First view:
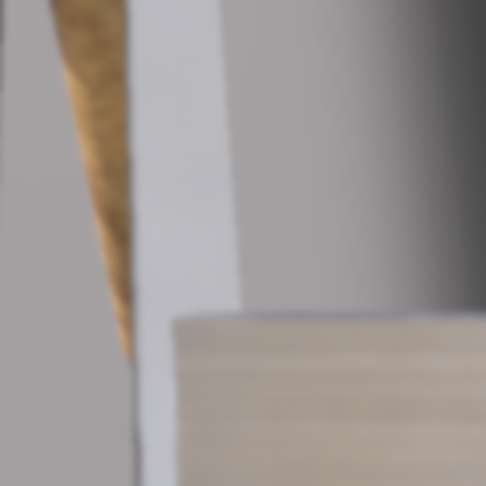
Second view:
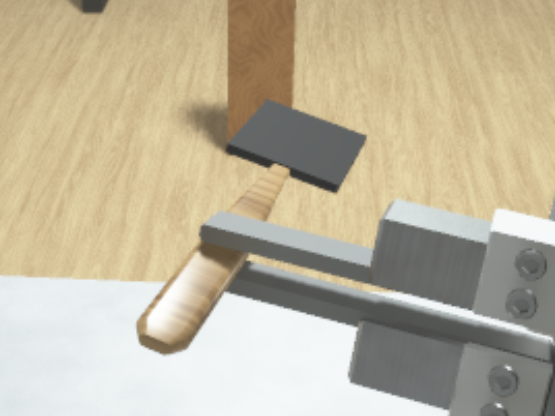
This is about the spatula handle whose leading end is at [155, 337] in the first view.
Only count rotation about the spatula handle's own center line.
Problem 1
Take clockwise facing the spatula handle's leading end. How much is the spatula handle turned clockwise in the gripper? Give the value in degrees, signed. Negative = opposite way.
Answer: 8.2
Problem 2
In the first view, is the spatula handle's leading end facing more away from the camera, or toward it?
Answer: away
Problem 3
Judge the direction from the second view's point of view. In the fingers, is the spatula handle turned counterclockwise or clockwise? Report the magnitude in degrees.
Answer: 8.2 deg clockwise
